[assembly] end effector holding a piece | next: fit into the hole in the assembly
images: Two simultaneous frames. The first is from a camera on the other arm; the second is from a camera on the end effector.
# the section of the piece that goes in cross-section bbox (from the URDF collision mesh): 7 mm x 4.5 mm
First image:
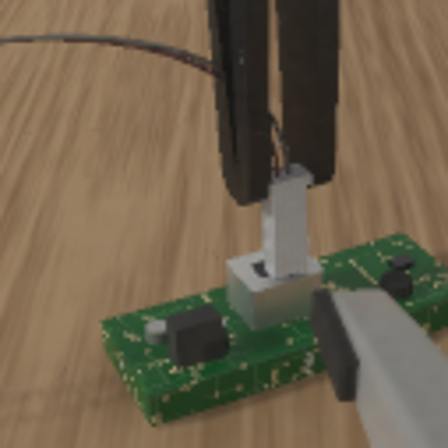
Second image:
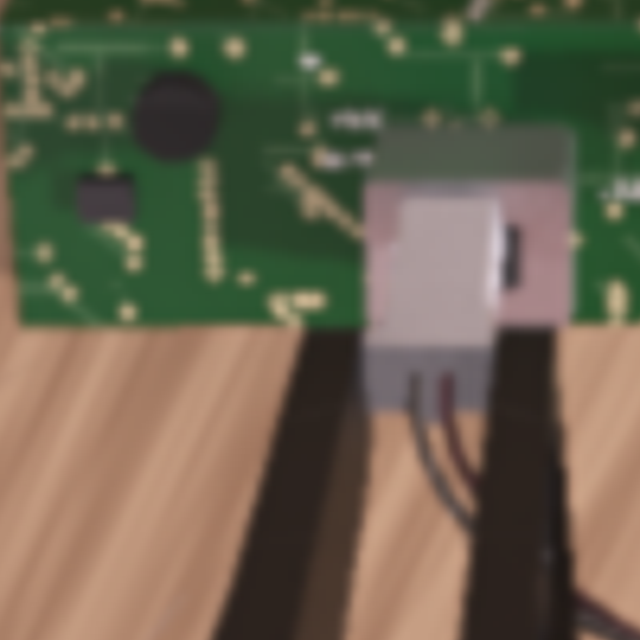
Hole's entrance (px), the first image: [274, 265]
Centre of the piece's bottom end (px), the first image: [286, 269]
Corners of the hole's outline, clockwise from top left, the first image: [248, 264], [286, 253], [300, 266], [261, 278]
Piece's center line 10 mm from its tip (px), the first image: [284, 220]
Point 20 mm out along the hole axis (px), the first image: [271, 167]
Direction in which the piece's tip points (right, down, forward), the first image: [0.09, 0.94, 0.32]
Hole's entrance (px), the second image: [468, 257]
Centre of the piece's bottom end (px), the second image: [452, 225]
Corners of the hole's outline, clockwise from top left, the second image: [412, 224], [521, 223], [523, 289], [415, 290]
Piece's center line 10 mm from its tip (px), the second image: [441, 302]
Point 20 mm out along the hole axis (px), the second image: [447, 416]
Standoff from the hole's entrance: 0.4 mm
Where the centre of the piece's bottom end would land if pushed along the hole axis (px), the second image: [452, 222]
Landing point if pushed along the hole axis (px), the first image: [286, 271]
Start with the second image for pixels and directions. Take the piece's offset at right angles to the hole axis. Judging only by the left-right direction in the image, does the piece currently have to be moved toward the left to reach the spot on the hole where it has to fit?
No
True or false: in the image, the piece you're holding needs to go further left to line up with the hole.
False
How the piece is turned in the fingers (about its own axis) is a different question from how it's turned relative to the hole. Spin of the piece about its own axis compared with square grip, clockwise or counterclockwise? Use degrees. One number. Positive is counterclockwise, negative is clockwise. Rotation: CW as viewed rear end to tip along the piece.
0
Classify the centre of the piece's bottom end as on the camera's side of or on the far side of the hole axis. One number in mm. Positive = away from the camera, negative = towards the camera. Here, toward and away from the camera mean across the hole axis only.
-2.6
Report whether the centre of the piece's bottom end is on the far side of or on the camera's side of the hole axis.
Camera's side
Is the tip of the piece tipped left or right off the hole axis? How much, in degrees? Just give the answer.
0°
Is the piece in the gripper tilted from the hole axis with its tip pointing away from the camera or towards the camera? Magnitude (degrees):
1° towards
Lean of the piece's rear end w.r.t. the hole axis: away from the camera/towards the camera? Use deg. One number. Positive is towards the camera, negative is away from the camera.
-1
